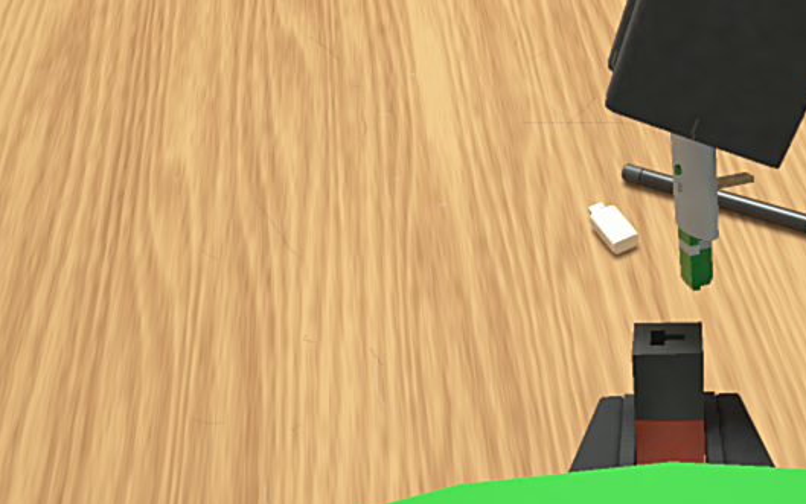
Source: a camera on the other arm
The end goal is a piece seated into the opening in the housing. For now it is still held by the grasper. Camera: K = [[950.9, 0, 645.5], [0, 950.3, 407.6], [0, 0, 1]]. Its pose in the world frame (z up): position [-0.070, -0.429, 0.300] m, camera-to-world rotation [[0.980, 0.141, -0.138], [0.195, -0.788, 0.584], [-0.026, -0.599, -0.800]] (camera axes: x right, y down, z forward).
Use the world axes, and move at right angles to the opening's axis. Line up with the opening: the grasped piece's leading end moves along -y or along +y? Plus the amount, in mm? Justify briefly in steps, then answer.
Move right ≈ -4.1 mm, along [0.98, 0.19, 0.02]
Move to the far side ≈ -14.2 mm, along [-0.16, 0.91, -0.38]
y: -4.1 × 0.19 + -14.2 × 0.91 = -13.7 mm
Answer: -y, 13.7 mm
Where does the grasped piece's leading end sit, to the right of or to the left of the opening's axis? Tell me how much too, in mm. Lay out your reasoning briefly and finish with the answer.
Tip at (699,285), opening at (667,337)
Gap along the axis ≈ 0.5 mm
Pushed straight in, it lands at (699,289)
Its miss has a component of 32.3 px right
Scale that way ≈ 7.86 px/mm
Offset = 32.3 / 7.86 = 4.1 mm
Answer: Right, 4.1 mm
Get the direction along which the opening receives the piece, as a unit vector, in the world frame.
[0.09, -0.37, -0.93]
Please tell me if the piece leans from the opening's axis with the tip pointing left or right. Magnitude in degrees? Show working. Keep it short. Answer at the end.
Tip at (699,285)
10 mm back along its center line: (695,213)
If it were straight, that would be at (698,213)
The difference has a component of 2.4 px left
At about 7.83 px/mm, that's 2.4 / 7.83 = 0.3 mm
Its rear end leans asin(0.3 / 10) = 2° that way, so its tip points right
Answer: Right, 2 degrees
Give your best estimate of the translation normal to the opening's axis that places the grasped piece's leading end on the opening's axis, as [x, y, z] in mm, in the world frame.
[-1.7, -13.7, 5.3]
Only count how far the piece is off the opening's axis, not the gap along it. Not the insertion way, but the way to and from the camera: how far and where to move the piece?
14.2 mm closer to the camera
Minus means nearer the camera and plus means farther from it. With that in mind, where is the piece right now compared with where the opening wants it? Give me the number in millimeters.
+14.2 mm
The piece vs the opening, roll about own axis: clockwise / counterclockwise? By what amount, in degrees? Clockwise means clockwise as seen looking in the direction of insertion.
Counterclockwise, 23 degrees
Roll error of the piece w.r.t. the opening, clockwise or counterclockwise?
Counterclockwise
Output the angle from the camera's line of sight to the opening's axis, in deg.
63 degrees
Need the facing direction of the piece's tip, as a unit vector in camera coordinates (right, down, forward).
[0.07, 0.86, 0.51]
